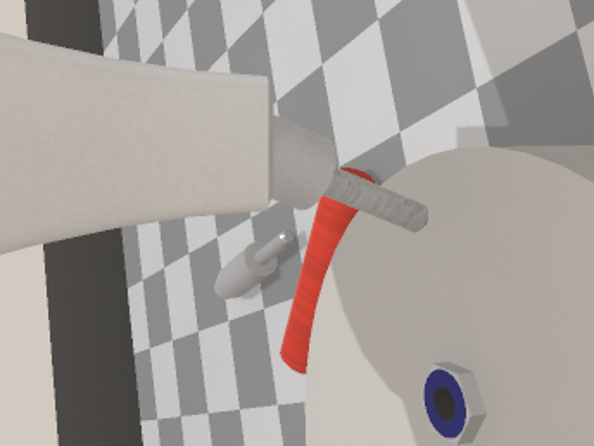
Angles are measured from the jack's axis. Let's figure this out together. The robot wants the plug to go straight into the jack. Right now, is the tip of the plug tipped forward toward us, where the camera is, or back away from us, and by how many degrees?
Back away from us, 6 degrees.

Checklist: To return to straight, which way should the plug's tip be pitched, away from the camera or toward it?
The tip should be pitched 6° toward the camera.

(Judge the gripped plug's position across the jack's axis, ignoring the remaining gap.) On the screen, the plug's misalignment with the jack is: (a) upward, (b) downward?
(a) upward

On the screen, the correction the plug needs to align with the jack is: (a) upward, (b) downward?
(b) downward

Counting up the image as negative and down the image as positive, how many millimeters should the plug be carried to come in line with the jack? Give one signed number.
+24 mm

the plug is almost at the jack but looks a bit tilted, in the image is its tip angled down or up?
its tip is angled down.
